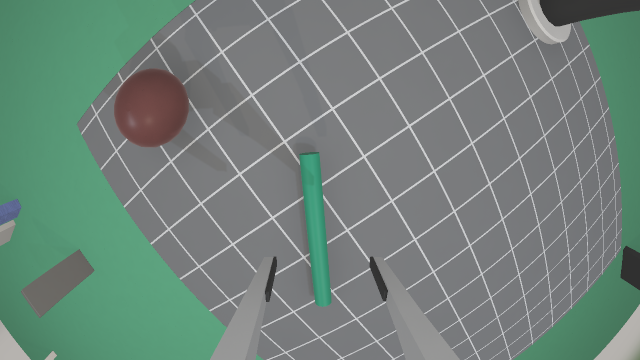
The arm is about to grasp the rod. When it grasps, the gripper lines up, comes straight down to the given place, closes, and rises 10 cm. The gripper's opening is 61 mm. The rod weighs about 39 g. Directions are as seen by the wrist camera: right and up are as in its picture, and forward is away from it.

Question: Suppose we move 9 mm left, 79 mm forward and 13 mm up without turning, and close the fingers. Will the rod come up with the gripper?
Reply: No
